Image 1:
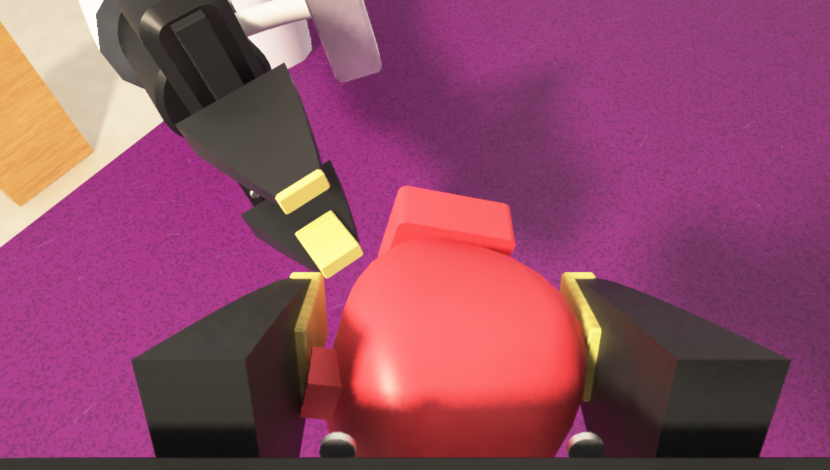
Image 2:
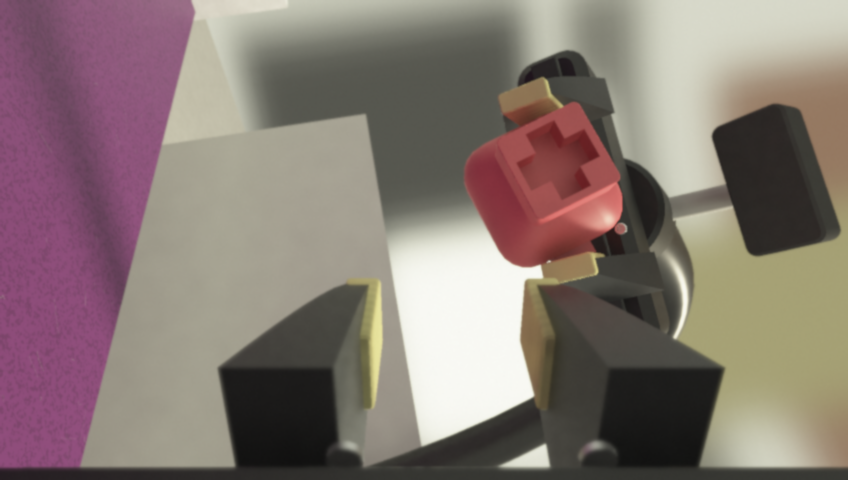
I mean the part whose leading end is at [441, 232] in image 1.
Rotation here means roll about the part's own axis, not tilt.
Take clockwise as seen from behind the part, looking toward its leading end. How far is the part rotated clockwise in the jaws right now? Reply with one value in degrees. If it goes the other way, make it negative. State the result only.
14.1

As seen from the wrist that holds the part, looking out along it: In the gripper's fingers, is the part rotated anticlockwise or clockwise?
clockwise

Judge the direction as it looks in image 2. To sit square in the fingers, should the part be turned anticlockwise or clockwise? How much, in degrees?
14.1 degrees clockwise
